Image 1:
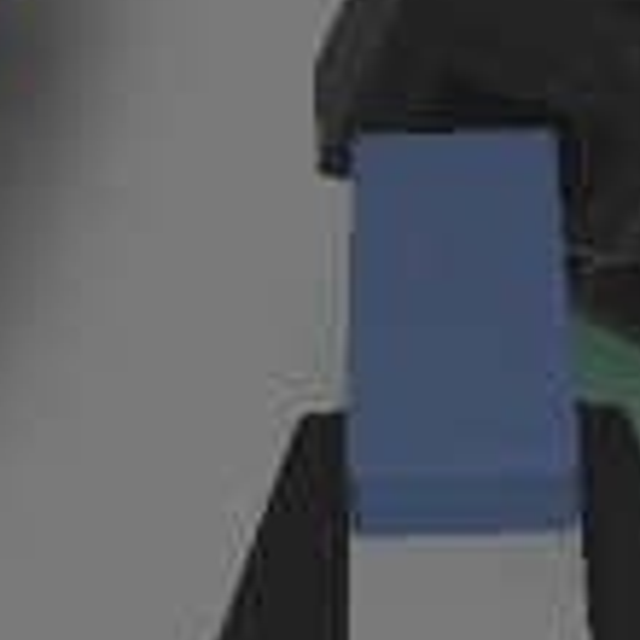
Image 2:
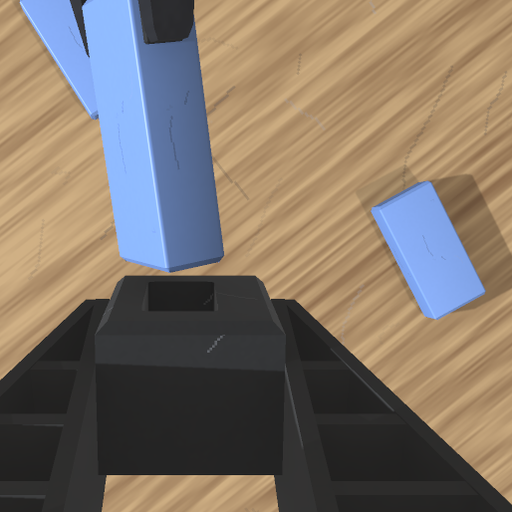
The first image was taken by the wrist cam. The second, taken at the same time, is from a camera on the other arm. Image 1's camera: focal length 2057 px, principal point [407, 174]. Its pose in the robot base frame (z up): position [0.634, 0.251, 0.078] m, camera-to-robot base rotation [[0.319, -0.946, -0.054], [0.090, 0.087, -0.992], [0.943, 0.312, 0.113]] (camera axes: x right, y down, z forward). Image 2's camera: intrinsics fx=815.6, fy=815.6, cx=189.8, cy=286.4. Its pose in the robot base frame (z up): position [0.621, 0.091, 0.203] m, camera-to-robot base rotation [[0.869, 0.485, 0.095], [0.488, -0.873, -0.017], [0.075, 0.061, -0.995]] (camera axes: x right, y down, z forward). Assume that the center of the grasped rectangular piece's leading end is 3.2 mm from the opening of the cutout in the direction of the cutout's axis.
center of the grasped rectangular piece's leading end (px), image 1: [454, 163]
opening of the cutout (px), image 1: [517, 146]
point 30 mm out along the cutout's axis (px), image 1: [562, 400]
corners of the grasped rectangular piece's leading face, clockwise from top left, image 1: [360, 134], [546, 128], [546, 192], [365, 198]
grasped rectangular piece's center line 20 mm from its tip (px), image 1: [460, 353]
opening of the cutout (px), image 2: [180, 295]
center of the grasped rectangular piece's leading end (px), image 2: [170, 261]
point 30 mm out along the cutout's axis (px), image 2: [179, 39]
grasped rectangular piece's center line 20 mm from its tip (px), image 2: [148, 102]
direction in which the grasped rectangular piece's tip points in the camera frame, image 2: [0.13, 0.97, 0.20]
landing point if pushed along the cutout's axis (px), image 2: [170, 286]
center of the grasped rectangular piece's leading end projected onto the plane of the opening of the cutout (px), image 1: [451, 140]
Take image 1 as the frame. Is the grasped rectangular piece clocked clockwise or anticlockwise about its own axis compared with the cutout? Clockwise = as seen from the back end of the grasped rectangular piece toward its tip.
anticlockwise
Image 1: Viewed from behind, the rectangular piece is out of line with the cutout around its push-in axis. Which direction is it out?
Counterclockwise
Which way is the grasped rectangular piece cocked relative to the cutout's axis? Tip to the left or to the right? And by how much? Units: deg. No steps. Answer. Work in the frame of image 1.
right, 4°
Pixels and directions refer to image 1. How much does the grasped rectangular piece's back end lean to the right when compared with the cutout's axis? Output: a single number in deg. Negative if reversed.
-4
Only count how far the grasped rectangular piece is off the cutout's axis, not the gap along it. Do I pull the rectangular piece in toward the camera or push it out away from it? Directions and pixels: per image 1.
Push it out away from the camera, 1.6 mm.
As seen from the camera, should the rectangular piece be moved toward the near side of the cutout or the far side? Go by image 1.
far
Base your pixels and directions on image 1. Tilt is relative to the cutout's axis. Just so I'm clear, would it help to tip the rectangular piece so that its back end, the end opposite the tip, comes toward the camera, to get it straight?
Yes
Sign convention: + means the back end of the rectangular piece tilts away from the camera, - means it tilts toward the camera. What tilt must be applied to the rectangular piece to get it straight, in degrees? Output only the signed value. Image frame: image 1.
-6
